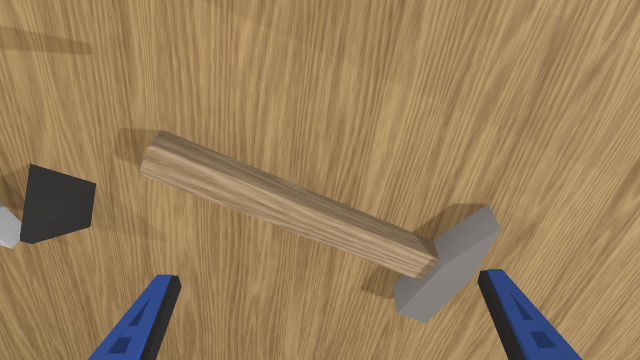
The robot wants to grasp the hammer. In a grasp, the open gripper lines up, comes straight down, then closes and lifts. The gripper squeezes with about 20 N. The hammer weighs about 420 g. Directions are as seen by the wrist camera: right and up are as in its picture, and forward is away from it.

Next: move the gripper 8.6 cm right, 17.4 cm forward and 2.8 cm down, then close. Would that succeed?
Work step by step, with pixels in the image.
Open fingertips: (387, 260) and (507, 258)
Their height above the table: 1.1 cm
Way in: a finger hits the hammer at (386, 267).
Answer: No.

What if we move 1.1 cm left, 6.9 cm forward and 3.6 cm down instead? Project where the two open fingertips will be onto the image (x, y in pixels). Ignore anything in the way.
(207, 324) and (394, 321)

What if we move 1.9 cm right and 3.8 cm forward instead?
(265, 254) and (490, 250)
